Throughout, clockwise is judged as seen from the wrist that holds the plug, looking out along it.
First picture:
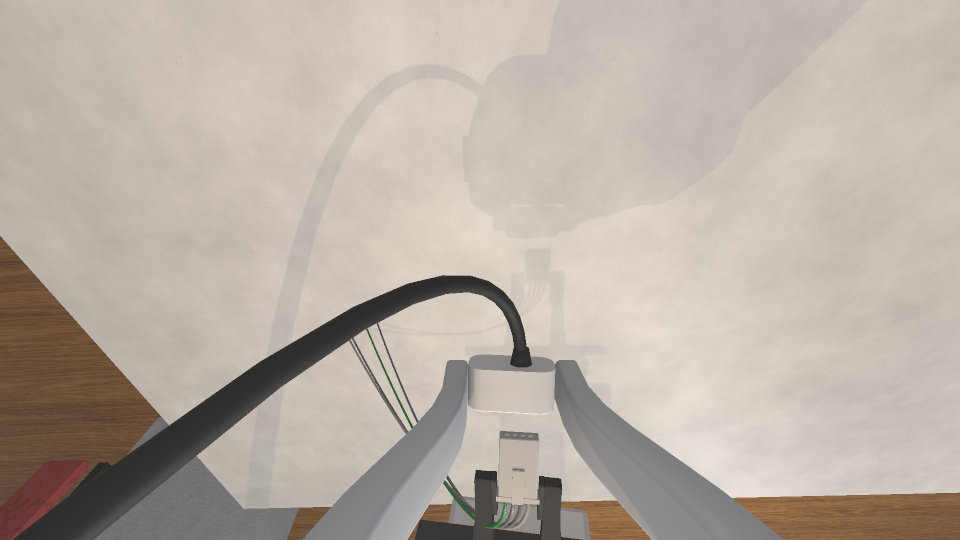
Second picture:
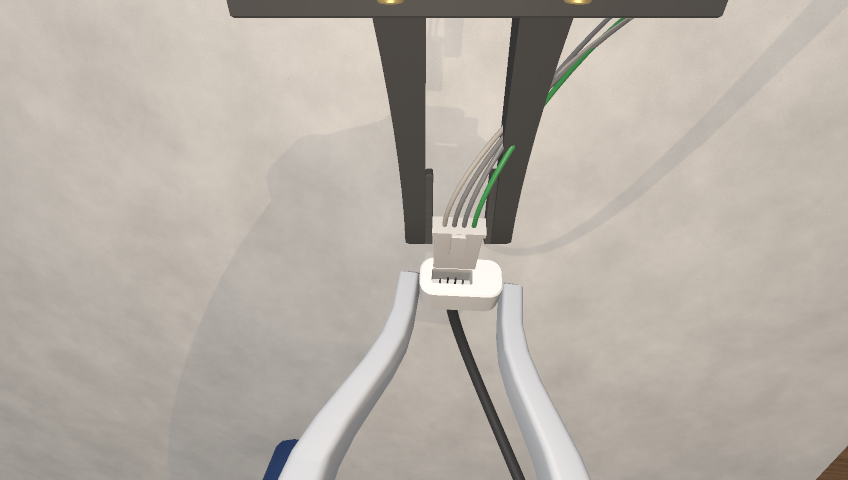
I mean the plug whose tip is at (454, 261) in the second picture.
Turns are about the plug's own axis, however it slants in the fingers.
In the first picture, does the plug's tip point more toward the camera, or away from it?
Toward
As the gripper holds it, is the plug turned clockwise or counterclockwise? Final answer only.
Clockwise
